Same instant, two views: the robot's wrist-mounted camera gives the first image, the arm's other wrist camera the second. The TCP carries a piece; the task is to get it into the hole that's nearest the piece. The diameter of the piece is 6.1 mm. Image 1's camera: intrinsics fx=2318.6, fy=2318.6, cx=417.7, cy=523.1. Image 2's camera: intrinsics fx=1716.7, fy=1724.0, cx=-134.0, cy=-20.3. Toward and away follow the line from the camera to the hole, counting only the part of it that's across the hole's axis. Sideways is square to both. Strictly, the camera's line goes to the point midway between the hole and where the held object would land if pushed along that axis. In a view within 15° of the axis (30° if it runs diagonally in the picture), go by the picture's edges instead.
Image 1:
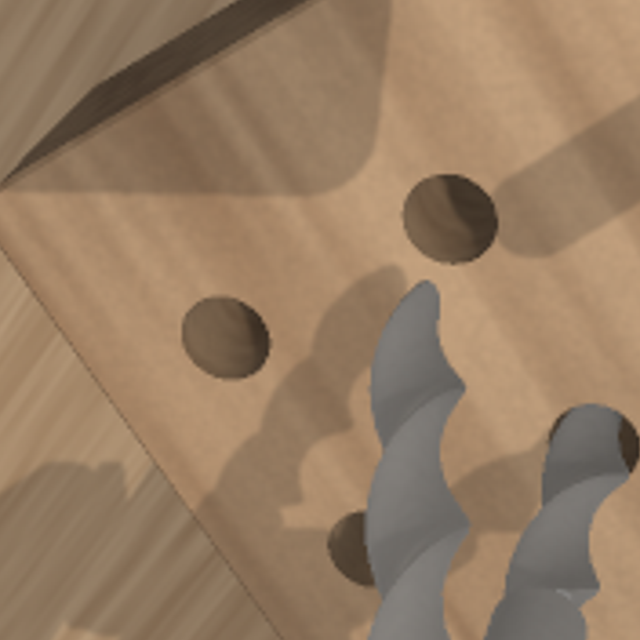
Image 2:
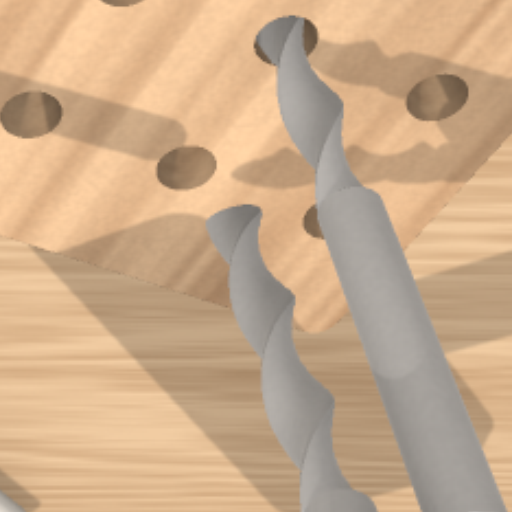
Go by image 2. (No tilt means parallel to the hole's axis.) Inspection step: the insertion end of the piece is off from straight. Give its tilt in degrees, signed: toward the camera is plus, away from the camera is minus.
-12°
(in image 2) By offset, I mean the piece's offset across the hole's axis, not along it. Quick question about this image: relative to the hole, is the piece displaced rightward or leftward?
It's displaced rightward.
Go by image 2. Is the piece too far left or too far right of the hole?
right
